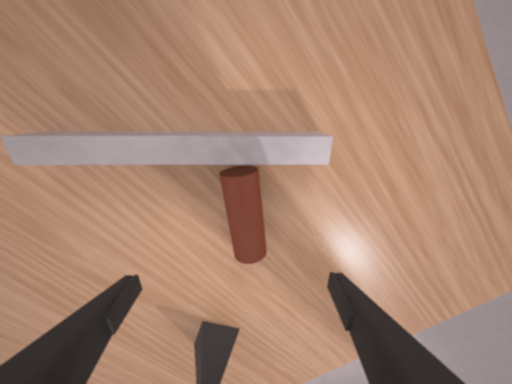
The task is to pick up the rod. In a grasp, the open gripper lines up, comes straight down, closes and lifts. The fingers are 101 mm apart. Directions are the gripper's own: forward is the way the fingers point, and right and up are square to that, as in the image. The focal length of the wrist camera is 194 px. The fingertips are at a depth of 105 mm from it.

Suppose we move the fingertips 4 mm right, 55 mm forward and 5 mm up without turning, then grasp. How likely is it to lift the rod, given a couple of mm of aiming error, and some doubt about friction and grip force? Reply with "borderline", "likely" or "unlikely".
unlikely
